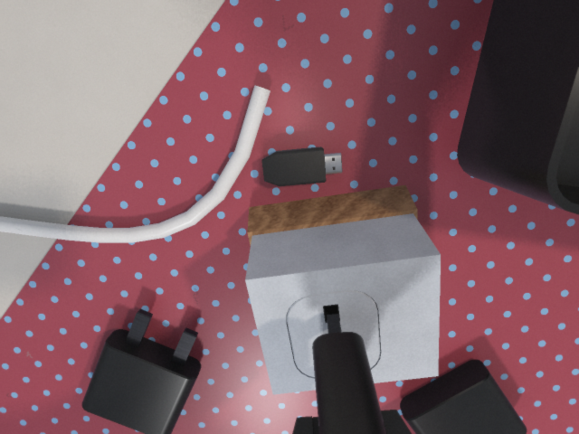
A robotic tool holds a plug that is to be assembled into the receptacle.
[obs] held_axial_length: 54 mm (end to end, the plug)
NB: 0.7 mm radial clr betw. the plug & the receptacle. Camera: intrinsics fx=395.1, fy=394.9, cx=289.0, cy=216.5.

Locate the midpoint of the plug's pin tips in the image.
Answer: (334, 344)

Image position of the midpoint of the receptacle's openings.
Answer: (334, 337)

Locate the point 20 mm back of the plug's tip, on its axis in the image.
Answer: (341, 392)

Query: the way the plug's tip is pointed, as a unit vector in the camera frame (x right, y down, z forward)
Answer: [-0.01, -0.44, 0.90]

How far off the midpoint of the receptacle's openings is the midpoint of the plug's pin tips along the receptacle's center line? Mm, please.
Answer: 2.5 mm

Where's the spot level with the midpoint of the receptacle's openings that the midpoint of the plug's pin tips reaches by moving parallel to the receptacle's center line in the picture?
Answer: (333, 339)

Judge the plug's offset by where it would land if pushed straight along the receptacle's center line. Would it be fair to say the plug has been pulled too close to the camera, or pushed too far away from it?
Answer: pushed

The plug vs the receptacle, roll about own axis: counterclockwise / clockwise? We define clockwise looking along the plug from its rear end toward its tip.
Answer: Clockwise

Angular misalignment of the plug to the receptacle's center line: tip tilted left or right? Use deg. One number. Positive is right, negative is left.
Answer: 0

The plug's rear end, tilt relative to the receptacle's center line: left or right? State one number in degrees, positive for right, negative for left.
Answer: 0
